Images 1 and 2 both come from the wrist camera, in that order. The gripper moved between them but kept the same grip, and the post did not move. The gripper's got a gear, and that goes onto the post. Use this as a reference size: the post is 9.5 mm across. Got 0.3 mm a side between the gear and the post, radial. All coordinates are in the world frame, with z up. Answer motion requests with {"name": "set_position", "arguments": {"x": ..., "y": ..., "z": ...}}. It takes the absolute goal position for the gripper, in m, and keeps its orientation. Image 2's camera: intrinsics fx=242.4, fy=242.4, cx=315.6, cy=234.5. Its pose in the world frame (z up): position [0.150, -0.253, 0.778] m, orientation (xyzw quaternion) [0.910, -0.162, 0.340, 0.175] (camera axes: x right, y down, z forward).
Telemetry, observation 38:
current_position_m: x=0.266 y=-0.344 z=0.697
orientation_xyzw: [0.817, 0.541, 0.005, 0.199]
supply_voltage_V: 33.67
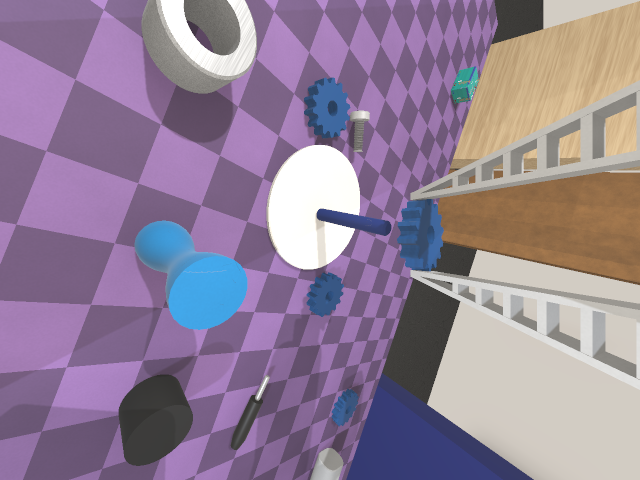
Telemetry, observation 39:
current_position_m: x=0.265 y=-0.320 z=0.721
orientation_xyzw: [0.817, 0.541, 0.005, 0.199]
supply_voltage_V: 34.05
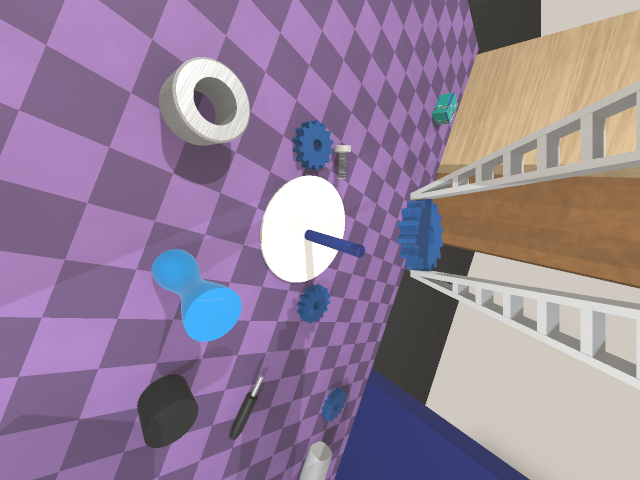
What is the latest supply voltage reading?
34.05 V

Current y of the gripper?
-0.320 m

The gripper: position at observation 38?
x=0.266 y=-0.344 z=0.697
